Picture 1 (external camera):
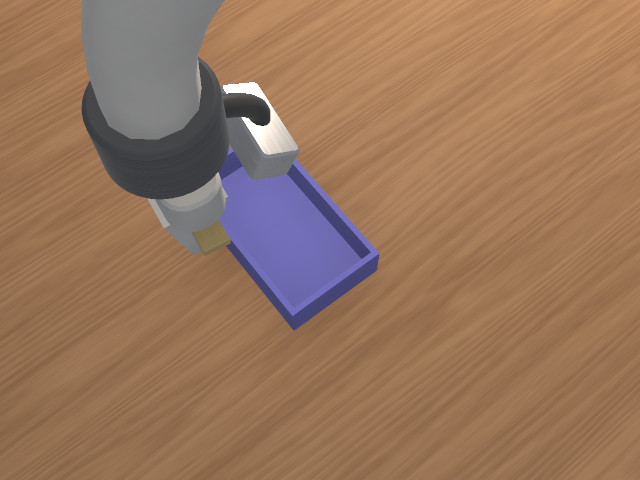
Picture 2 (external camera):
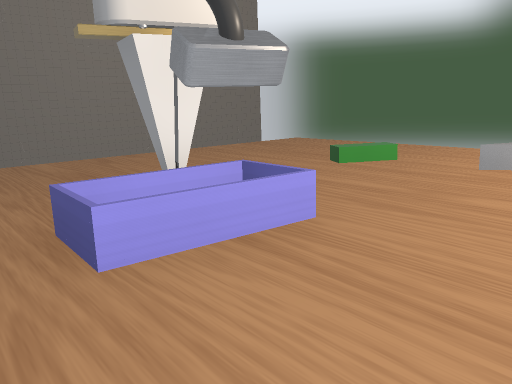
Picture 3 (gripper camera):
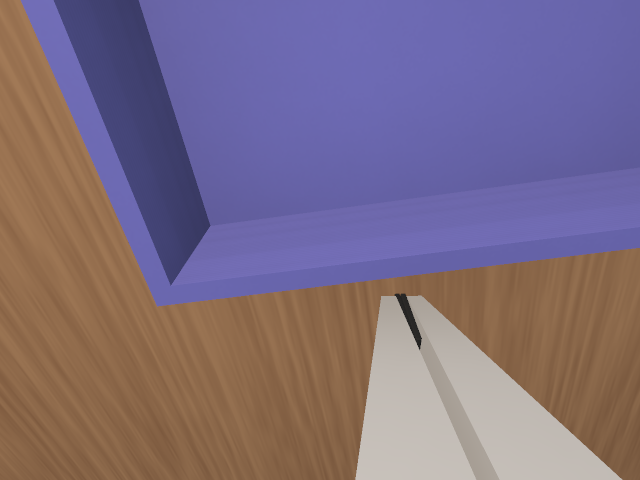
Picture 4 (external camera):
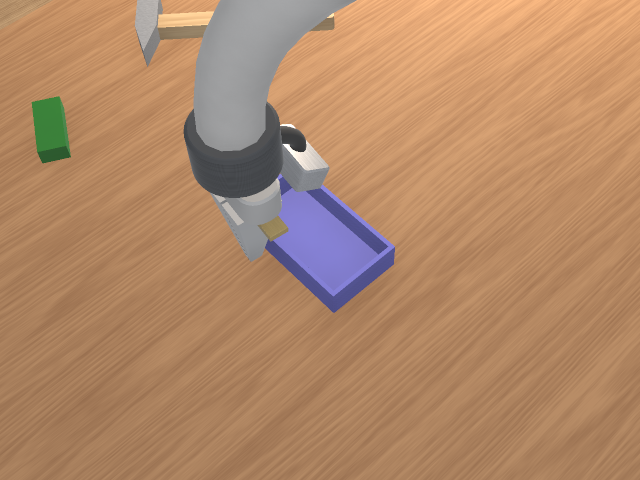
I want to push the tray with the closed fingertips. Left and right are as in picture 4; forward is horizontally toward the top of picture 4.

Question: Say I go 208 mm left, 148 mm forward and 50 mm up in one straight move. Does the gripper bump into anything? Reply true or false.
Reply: false
